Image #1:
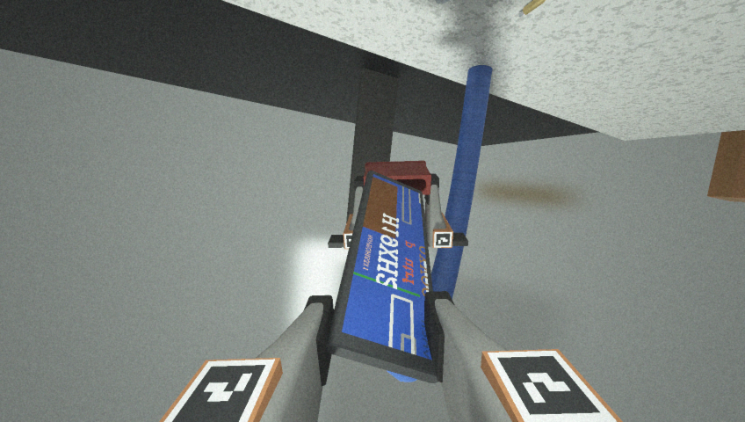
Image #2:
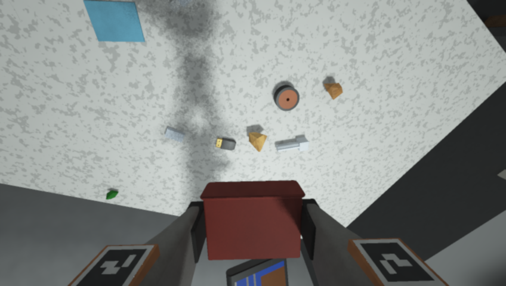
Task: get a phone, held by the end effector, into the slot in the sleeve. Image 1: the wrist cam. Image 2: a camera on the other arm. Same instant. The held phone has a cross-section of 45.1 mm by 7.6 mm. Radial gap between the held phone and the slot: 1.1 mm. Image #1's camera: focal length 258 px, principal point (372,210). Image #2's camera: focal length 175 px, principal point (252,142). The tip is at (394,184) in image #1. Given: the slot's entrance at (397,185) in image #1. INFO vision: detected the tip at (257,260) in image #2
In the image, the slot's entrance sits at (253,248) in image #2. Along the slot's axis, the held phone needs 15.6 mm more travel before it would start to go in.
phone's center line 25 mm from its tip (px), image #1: (393,203)
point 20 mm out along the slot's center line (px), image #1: (398,194)
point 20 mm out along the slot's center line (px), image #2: (254,274)
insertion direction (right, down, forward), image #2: [-0.02, -0.98, -0.20]
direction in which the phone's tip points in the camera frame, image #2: [-0.08, -1.00, 0.00]
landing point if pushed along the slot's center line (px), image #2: (257,240)
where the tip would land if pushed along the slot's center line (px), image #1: (394,178)
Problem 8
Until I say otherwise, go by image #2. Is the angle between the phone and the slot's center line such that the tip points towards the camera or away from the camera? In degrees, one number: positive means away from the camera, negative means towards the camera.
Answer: +12
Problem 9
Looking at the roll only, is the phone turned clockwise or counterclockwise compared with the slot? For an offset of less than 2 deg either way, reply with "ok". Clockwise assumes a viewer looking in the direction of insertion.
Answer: clockwise
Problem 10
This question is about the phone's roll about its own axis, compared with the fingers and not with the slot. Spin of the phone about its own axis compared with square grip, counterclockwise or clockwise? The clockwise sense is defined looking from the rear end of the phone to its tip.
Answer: clockwise
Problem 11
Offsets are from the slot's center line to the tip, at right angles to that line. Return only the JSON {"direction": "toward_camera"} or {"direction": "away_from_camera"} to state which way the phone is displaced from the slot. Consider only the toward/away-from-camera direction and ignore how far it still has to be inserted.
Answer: {"direction": "away_from_camera"}
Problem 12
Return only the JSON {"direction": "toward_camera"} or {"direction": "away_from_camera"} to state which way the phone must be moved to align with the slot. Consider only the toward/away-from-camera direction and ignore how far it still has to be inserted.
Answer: {"direction": "toward_camera"}
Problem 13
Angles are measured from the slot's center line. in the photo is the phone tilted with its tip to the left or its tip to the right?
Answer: left
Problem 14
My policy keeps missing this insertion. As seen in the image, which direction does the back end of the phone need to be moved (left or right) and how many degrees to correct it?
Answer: Left, 4 degrees
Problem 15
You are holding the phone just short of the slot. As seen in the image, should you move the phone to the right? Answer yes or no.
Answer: No
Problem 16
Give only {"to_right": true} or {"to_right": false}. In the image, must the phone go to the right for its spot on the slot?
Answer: {"to_right": false}
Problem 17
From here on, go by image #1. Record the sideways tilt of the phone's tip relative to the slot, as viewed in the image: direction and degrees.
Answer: Right, 5°
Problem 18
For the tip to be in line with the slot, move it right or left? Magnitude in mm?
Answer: 2 mm right
